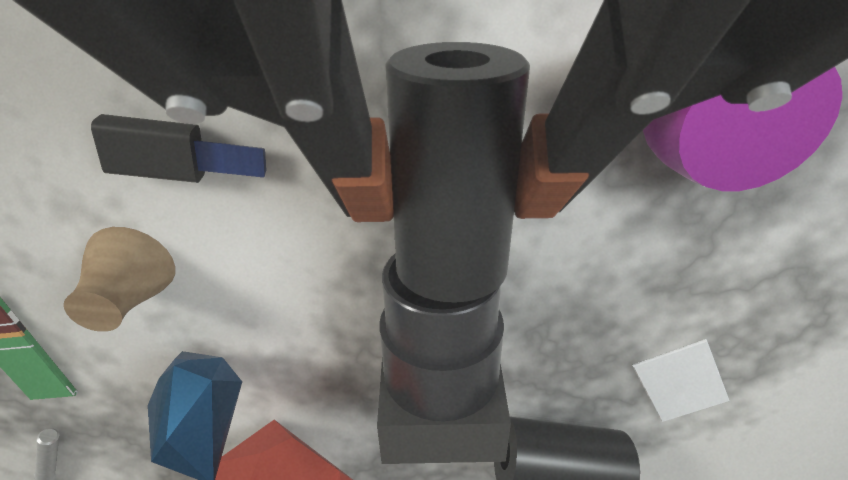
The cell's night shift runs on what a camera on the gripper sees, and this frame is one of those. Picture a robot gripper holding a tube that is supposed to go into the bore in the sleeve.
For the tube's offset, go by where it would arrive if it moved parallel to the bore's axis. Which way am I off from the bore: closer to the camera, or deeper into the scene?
Closer to the camera.

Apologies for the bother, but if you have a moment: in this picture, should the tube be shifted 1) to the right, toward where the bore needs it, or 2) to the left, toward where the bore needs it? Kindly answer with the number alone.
2
